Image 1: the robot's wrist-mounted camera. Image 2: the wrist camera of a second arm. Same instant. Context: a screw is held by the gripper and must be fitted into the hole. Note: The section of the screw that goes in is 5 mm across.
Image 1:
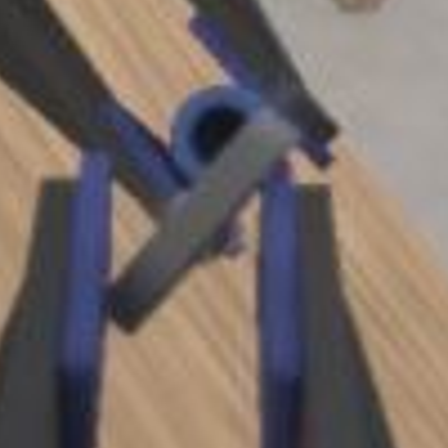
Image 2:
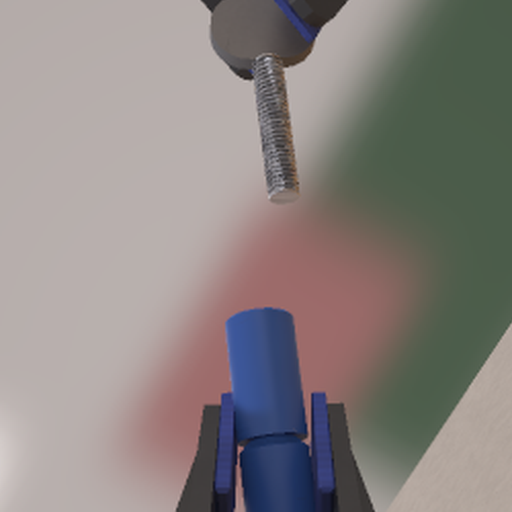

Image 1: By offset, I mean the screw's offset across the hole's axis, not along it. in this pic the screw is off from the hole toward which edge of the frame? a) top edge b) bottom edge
b
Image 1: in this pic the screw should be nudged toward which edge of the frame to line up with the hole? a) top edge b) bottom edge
a
